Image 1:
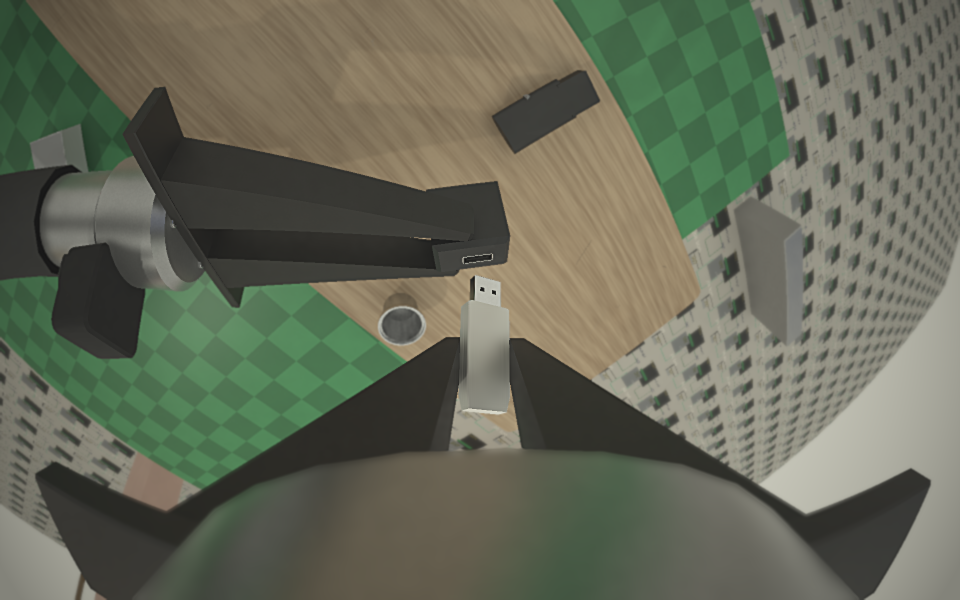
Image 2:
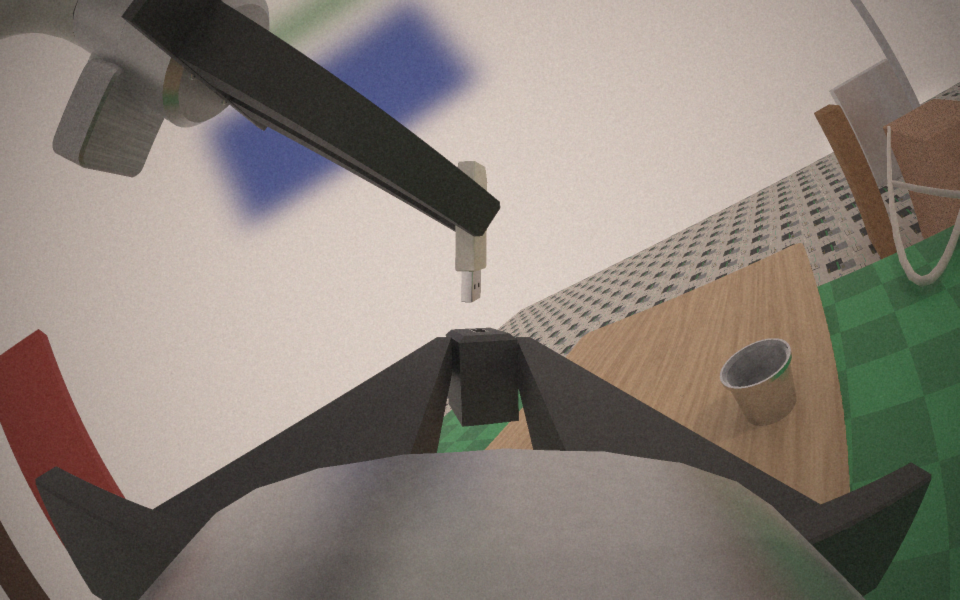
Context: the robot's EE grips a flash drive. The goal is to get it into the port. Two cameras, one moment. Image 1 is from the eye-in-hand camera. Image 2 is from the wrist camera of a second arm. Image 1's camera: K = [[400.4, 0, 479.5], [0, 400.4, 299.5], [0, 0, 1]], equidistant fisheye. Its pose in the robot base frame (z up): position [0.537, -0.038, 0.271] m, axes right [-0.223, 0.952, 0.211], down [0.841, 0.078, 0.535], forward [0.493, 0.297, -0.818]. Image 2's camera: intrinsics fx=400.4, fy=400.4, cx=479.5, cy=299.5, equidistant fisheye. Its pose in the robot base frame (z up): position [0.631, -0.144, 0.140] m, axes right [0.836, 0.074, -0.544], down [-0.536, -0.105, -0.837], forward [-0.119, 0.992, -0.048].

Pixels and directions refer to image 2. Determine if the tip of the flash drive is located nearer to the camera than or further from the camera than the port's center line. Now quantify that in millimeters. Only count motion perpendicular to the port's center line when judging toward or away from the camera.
further, 0.8 mm
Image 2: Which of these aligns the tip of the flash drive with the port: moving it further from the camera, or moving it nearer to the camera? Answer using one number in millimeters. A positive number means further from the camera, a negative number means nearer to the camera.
-0.8
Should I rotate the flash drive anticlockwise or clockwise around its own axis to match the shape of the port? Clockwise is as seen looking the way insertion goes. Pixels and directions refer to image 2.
anticlockwise
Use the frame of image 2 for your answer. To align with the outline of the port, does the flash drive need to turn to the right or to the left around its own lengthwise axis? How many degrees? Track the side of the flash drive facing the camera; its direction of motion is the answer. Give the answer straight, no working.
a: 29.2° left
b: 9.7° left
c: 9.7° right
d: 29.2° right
d
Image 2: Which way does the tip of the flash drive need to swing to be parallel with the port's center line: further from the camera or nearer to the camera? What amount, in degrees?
nearer, 9.0°
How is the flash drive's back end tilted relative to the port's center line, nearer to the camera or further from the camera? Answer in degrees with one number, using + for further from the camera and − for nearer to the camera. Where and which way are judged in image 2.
-9.0
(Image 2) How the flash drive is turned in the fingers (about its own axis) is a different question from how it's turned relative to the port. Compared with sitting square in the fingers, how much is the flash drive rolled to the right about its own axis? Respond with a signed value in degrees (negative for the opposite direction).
-29.2
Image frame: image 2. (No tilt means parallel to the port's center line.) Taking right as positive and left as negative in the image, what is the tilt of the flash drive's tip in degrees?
-2.1°
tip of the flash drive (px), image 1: (485, 280)
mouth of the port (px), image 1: (477, 258)
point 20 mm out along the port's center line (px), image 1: (485, 300)
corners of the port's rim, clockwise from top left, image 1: (463, 257), (492, 253), (491, 259), (463, 263)
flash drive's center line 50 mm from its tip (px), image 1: (484, 403)
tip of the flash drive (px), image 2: (471, 299)
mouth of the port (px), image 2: (479, 330)
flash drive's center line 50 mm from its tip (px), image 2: (472, 172)
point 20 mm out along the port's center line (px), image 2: (477, 279)
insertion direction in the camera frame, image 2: [0.03, 1.00, 0.02]
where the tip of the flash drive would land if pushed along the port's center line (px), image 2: (472, 330)
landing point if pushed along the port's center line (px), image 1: (480, 255)
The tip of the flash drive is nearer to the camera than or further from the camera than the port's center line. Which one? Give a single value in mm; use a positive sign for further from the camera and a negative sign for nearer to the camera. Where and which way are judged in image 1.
-2.4
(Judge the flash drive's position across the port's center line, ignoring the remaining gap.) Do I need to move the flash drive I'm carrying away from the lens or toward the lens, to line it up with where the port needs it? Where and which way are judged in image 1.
I need to move it away from the lens.
